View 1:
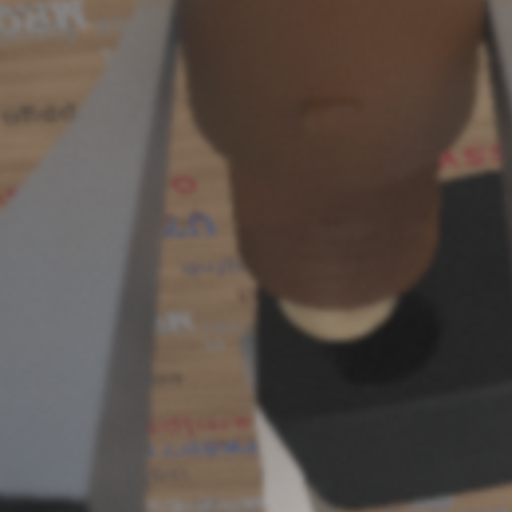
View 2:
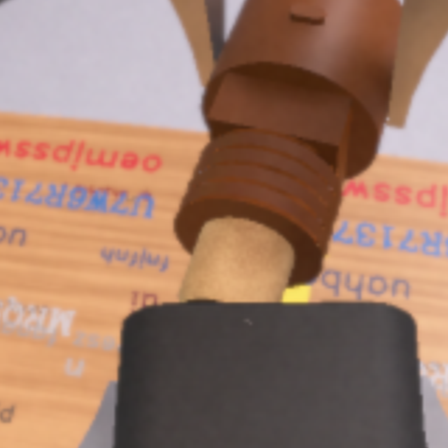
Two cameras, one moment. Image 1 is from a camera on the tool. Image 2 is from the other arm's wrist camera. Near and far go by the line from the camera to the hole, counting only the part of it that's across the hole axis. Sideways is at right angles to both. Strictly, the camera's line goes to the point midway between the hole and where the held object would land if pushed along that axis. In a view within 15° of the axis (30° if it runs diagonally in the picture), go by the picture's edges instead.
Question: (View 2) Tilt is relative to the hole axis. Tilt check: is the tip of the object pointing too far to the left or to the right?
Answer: left

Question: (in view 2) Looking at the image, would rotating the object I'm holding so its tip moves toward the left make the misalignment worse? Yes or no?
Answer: Yes

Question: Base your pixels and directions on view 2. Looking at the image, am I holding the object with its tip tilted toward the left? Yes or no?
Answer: Yes

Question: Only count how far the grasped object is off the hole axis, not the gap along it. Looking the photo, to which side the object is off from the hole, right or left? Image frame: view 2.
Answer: Left

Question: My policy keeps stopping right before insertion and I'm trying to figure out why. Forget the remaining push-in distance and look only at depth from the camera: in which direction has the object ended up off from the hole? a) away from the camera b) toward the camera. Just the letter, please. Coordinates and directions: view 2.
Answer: a

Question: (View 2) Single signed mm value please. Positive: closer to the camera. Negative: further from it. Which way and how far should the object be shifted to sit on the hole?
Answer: 4.4

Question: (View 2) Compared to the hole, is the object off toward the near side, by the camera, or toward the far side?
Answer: Toward the far side, 4.4 mm.
